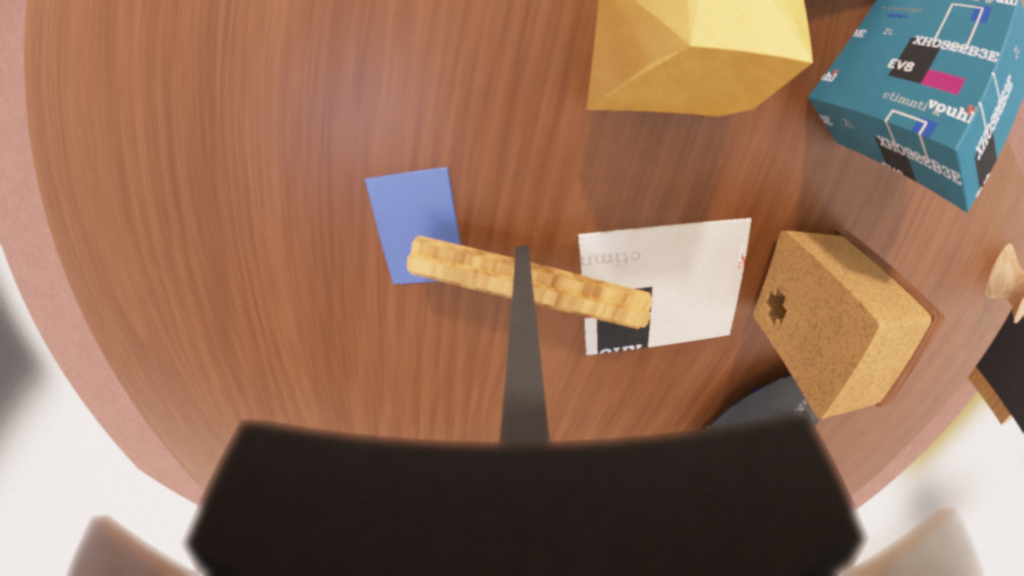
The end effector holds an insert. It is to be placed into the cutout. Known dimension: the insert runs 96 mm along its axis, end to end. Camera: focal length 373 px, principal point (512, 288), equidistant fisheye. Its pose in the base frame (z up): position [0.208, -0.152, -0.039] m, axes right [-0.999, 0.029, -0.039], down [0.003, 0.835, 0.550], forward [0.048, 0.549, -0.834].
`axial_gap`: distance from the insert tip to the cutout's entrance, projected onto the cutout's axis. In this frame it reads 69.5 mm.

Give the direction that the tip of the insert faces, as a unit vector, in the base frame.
[-0.97, 0.24, 0.06]
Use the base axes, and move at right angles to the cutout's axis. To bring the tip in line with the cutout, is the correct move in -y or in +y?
+y
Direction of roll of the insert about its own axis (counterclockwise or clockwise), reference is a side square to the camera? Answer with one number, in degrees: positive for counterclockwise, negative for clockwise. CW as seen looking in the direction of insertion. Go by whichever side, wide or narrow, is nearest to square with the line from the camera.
-31
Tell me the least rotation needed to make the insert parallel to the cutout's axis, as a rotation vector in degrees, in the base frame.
[0, -4, 14]
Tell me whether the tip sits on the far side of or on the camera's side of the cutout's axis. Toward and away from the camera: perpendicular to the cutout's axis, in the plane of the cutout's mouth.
camera's side
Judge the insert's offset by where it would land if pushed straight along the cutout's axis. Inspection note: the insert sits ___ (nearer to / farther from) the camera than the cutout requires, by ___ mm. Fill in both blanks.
Nearer to, 4.0 mm
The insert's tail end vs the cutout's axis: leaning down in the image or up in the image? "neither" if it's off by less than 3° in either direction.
up
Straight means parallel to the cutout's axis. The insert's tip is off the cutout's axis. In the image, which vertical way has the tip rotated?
Down
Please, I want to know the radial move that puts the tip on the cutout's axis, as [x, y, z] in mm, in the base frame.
[0.0, 1.9, -3.5]
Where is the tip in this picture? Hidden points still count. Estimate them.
(645, 311)
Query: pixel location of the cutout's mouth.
(775, 307)
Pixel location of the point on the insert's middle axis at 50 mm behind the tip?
(526, 282)
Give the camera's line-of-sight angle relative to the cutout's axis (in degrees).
52°
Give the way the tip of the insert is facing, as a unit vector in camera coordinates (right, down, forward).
[0.97, 0.24, 0.03]
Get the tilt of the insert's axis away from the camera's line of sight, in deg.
67°
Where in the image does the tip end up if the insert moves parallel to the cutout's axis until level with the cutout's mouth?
(780, 308)
